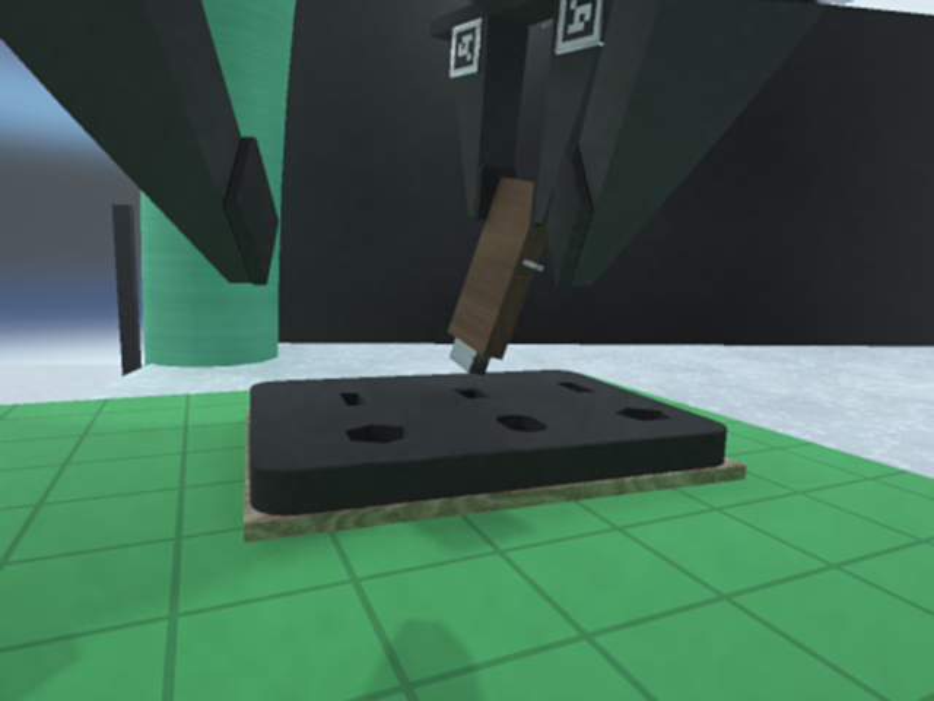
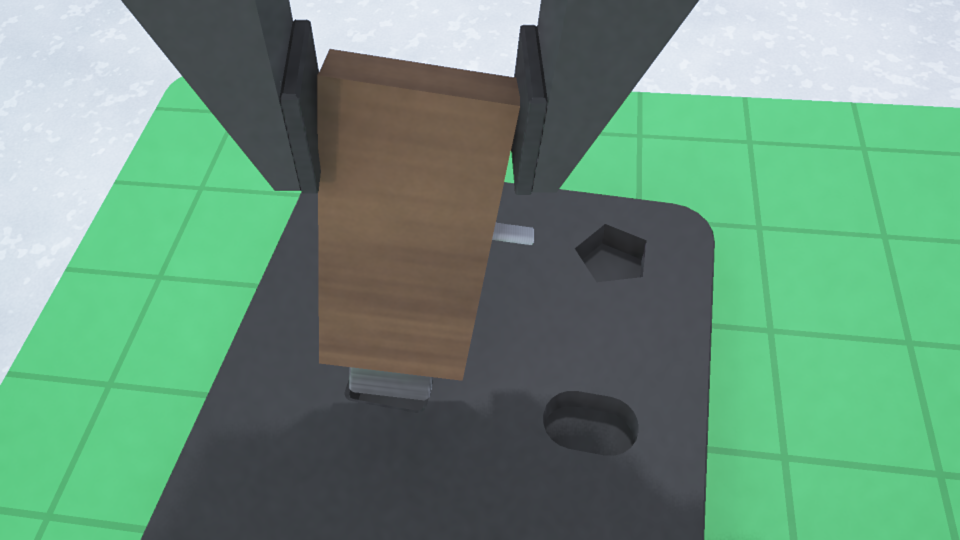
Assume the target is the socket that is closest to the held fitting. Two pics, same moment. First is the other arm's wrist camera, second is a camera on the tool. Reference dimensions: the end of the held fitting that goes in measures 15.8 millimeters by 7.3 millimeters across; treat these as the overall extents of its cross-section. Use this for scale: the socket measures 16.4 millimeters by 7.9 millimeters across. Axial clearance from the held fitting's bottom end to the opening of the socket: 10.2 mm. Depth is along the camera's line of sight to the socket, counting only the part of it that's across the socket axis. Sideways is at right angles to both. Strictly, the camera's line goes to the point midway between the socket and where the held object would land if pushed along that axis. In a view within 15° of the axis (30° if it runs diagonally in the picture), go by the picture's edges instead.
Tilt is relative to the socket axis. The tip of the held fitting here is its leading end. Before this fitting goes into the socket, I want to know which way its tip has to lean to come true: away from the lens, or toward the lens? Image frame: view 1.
Toward the lens
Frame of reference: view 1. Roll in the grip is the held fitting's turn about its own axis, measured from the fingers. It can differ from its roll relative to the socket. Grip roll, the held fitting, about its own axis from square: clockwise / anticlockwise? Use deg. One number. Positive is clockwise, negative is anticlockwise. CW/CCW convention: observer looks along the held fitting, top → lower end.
4.9
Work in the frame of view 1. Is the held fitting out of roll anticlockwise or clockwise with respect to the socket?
Anticlockwise
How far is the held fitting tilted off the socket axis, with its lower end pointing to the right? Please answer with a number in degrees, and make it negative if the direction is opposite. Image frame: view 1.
-17.8
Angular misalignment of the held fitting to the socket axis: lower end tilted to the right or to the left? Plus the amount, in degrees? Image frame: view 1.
Left, 17.8 deg
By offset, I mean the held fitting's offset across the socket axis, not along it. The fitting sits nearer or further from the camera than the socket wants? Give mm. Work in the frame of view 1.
Nearer, 4.1 mm.
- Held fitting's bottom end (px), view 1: [466, 366]
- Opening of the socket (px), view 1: [471, 392]
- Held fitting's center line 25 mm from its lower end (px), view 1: [490, 299]
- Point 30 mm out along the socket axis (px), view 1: [473, 309]
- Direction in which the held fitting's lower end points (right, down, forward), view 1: [-0.33, 0.93, 0.18]
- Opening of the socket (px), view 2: [389, 386]
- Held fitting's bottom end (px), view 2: [391, 382]
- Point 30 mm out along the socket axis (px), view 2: [362, 314]
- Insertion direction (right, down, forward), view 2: [0.05, 0.56, 0.82]
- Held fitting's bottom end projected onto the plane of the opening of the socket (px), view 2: [398, 403]
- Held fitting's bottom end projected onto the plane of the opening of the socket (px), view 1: [465, 395]
